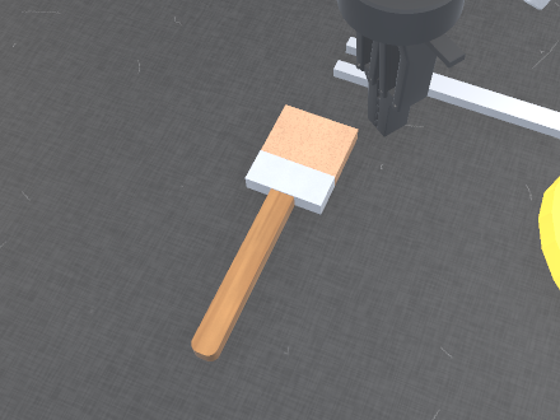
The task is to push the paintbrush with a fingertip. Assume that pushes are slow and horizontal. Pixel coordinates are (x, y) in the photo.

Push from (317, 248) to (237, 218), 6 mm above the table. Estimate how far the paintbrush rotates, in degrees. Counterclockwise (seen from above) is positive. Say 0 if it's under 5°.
-29
